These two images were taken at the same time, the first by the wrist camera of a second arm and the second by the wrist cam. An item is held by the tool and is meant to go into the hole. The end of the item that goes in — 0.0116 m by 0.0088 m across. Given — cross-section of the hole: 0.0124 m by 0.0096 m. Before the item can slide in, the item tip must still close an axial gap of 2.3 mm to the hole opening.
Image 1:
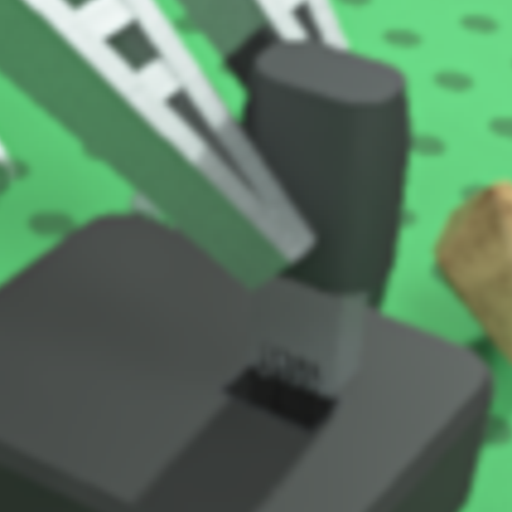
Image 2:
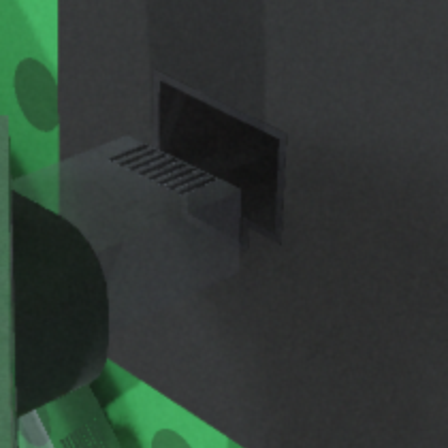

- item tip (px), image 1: (302, 369)
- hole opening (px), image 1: (281, 396)
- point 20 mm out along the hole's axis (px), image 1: (300, 247)
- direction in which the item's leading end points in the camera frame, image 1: [-0.04, 0.71, 0.70]
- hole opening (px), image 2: (216, 155)
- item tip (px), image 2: (184, 201)
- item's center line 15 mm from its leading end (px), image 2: (23, 270)
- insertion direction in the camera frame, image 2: [0.78, -0.29, 0.56]
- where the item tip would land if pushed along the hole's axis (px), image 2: (208, 191)
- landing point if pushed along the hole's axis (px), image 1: (300, 385)
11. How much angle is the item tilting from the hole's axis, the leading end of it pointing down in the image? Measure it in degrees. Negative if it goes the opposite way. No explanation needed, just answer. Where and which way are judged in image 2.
-1
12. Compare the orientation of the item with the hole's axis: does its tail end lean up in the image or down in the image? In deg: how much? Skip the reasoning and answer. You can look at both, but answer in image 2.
down, 1°
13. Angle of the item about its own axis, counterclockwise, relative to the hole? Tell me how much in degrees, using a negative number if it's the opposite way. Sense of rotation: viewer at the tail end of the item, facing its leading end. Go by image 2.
1
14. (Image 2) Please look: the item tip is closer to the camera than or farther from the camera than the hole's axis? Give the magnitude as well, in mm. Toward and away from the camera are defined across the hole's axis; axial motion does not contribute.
farther, 2 mm
